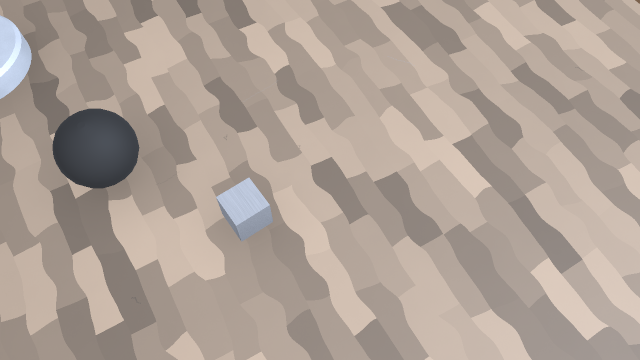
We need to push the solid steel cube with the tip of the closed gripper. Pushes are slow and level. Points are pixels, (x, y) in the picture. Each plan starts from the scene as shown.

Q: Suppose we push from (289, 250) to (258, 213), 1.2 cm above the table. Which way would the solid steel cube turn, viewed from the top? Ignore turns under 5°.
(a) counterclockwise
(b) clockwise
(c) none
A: a

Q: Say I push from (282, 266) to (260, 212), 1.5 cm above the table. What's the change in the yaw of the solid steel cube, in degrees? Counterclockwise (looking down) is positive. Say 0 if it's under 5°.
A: 20

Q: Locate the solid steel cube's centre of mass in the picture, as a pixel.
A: (245, 209)

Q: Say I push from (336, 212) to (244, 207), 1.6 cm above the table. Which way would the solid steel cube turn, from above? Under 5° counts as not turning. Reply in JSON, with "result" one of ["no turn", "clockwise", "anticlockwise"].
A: {"result": "clockwise"}

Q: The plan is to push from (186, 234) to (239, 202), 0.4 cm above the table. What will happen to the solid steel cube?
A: It slides, and turns clockwise by about 45° (seen from above).

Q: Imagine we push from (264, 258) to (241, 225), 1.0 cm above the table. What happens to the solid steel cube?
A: It slides, and turns clockwise by about 30° (seen from above).
